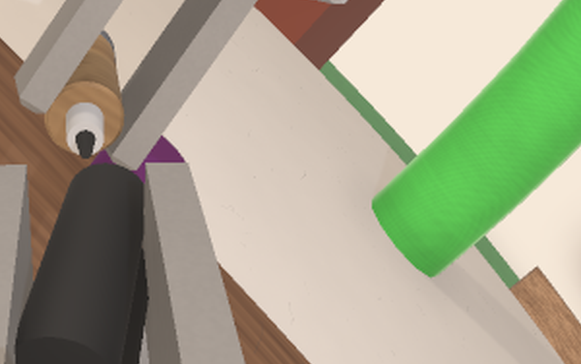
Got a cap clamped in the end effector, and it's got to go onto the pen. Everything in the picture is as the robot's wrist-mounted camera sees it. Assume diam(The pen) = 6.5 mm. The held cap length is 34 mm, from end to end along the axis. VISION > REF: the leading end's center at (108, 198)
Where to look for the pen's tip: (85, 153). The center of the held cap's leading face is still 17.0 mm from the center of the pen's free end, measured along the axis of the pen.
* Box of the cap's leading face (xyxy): [67, 162, 149, 233]
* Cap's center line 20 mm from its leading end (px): (83, 290)
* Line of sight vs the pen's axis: 26.3°
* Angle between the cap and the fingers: 10.0°
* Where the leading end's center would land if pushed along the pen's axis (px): (103, 142)
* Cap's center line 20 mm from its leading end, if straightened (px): (115, 291)

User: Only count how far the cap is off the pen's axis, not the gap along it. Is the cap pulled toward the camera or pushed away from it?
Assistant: pulled

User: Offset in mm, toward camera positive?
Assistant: 1.6 mm

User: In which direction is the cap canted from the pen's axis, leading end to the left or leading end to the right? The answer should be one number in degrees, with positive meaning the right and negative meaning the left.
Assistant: 10.0

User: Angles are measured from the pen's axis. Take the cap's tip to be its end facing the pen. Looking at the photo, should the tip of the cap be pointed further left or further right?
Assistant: It should be pointed further left.

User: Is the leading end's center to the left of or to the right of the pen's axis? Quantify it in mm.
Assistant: 2.7 mm right

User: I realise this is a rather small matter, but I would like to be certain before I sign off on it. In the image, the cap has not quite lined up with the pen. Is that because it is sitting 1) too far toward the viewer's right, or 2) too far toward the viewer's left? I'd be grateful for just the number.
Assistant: 1
